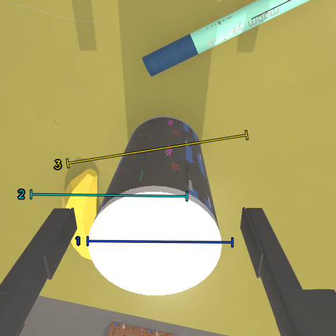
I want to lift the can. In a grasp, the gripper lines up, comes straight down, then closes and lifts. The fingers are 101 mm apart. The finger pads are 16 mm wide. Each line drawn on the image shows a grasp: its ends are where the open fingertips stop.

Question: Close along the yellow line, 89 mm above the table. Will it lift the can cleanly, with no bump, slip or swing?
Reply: No.
